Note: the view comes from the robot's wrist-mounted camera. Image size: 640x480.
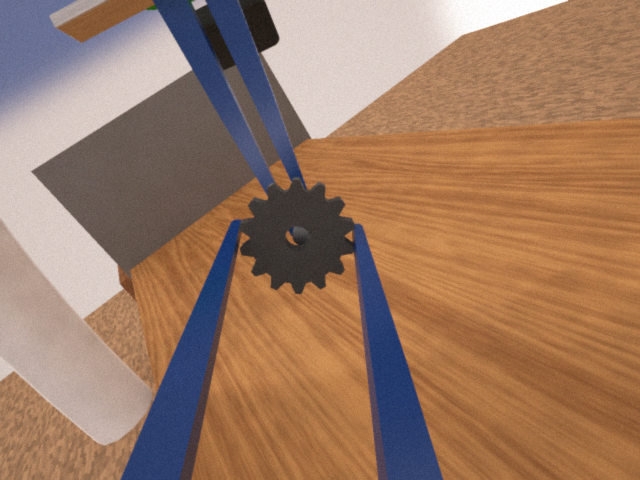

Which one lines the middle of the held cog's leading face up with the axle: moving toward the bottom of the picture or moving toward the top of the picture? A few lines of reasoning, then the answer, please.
Leading end at (297, 233), axle at (301, 236)
Gap along the axis ≈ 7.7 mm
Pushed straight on, it lands at (298, 229)
Its miss has a component of 7.4 px toward the top of the picture
Scale that way ≈ 2.54 px/mm
Offset = 7.4 / 2.54 = 2.9 mm
Final answer: Down
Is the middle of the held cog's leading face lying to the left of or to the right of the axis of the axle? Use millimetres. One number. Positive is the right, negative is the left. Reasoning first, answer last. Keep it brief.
Leading end at (297, 233), axle at (301, 236)
Gap along the axis ≈ 7.7 mm
Pushed straight on, it lands at (298, 229)
Its miss has a component of 2.9 px to the left
Scale that way ≈ 2.61 px/mm
Offset = 2.9 / 2.61 = 1.1 mm
Final answer: -1.1
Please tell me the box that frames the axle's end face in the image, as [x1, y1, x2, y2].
[292, 227, 310, 245]
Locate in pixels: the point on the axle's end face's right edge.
(310, 236)
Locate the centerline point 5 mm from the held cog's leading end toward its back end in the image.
(297, 236)
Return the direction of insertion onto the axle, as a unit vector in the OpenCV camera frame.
[-0.02, -0.23, 0.97]
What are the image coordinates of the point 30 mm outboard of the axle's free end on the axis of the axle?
(299, 258)
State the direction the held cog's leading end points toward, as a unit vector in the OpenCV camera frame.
[-0.03, -0.24, 0.97]
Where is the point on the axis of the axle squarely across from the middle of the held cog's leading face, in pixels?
(300, 241)
